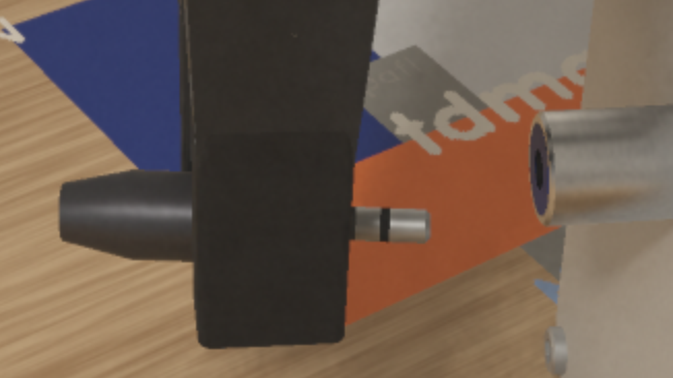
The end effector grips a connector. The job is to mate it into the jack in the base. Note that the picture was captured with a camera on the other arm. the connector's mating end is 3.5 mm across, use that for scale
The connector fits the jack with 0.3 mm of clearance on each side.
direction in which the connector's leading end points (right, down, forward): [1.00, 0.03, 0.06]
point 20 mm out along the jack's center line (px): [339, 180]
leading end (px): [430, 226]
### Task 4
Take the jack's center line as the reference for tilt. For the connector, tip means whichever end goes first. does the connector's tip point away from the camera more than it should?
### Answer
no
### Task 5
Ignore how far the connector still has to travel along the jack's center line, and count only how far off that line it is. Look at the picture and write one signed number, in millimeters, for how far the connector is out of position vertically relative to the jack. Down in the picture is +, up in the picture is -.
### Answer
+5.1 mm
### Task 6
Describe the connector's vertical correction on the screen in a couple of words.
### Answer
Move it up
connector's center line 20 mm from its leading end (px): [236, 218]
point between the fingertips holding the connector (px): [260, 258]
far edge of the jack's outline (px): [535, 169]
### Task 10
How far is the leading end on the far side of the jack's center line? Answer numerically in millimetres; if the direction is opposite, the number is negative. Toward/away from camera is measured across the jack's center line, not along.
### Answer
9.0
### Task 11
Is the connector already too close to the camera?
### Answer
No
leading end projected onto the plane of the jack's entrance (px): [525, 220]
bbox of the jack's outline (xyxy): [535, 148, 543, 189]
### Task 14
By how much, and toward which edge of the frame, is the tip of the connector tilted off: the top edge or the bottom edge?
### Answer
5.6° toward the bottom edge
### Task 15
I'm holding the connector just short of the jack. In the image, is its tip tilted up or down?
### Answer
Down
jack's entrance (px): [539, 169]
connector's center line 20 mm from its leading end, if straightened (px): [236, 238]
